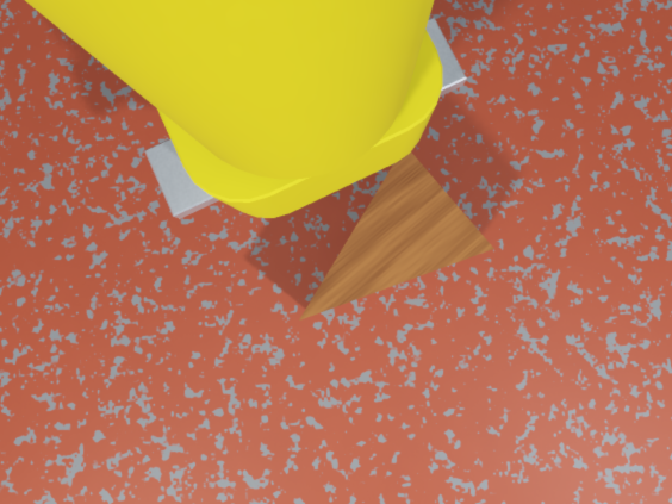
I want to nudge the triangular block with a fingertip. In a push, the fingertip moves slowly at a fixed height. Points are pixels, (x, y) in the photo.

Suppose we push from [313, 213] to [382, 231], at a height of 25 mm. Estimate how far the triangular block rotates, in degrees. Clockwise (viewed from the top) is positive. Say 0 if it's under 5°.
0
